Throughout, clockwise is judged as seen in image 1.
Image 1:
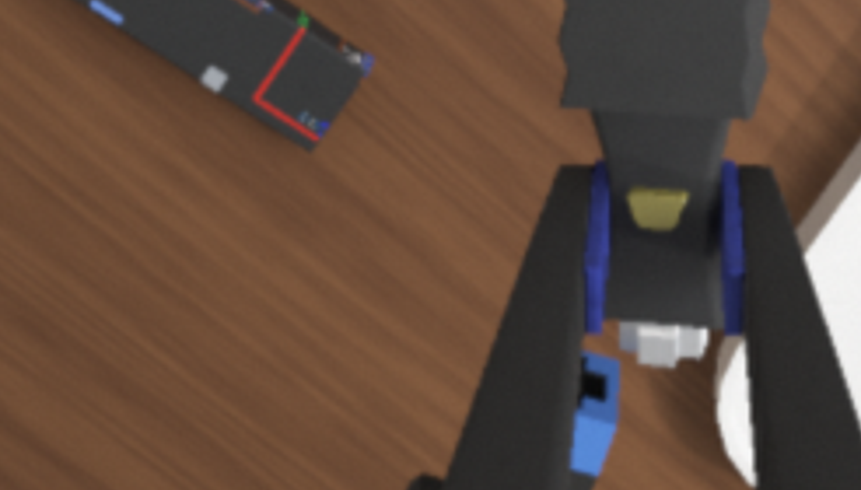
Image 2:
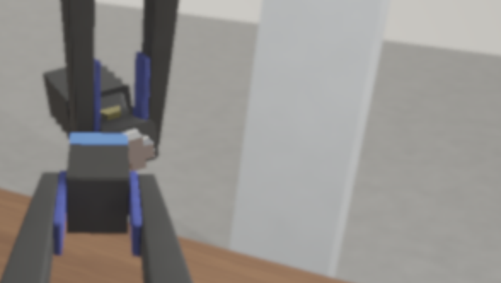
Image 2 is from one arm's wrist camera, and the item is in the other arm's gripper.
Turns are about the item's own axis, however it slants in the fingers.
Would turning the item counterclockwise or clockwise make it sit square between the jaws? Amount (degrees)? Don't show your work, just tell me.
Counterclockwise, 10°

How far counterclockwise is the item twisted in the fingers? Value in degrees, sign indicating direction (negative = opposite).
-10
